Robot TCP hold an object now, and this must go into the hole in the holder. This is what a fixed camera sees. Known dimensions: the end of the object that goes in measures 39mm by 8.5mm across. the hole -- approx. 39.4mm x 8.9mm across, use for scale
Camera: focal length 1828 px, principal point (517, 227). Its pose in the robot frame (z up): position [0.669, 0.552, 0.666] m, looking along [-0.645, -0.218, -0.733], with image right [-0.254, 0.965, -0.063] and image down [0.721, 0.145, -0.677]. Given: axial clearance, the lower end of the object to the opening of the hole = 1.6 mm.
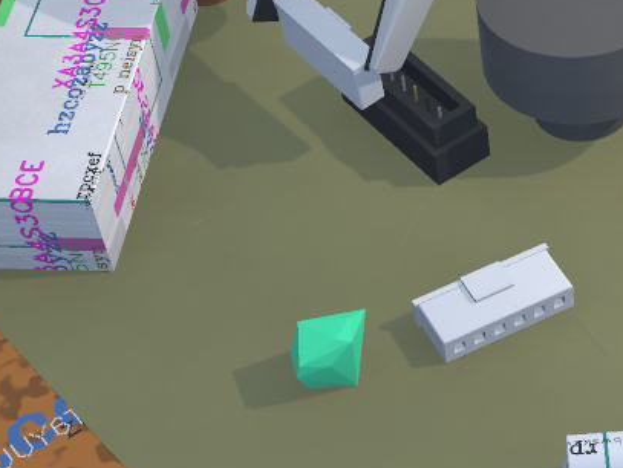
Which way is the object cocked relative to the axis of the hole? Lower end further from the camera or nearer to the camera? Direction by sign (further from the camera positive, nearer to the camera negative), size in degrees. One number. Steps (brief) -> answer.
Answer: Lower end at (334, 68)
10 mm back along its center line: (328, 44)
If it were straight, that would be at (329, 42)
The difference has a component of 1.4 px nearer to the camera
At about 2.27 px/mm, that's 1.4 / 2.27 = 0.6 mm
Its top leans asin(0.6 / 10) = 3° that way, so its lower end points further from the camera
So: 3
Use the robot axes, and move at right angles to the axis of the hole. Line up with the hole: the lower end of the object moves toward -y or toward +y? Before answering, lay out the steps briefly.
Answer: Move to the right ≈ 20.7 mm, along [-0.41, 0.91, 0.00]
Move further from the camera ≈ -7.3 mm, along [-0.91, -0.41, 0.00]
y: 20.7 × 0.91 + -7.3 × -0.41 = 21.8 mm
So: +y
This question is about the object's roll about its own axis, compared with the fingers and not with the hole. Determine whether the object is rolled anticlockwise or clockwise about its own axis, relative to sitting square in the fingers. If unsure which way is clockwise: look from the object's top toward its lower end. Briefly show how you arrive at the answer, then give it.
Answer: Across its lower end, its midline runs from (322, 75) to (345, 61)
Square in the fingers, that would run from (325, 77) to (342, 59)
So it's rolled about 17° clockwise
So: Clockwise
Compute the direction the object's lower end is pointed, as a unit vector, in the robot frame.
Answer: [-0.07, 0.01, -1.00]
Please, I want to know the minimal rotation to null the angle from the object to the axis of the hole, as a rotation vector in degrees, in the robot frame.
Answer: [-1, -4, 0]
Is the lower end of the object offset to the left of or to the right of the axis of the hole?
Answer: Left
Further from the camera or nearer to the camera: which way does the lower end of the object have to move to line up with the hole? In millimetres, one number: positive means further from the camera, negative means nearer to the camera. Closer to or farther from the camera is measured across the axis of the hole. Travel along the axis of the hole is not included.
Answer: -7.3
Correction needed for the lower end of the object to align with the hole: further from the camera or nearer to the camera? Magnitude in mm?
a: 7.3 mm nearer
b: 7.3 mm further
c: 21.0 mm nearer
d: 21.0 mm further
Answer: a
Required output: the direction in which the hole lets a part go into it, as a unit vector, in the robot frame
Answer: [0.00, 0.00, -1.00]
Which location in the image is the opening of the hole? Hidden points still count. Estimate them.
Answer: (407, 77)
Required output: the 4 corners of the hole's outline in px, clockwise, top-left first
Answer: (356, 51), (381, 37), (460, 105), (435, 119)
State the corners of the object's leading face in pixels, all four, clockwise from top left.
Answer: (284, 42), (307, 27), (385, 95), (362, 111)
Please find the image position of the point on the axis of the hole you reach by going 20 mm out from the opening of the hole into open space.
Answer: (400, 25)
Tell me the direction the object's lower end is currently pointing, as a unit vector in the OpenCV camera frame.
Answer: [0.09, 0.63, 0.77]
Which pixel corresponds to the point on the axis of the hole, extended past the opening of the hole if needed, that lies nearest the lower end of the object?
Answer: (407, 73)
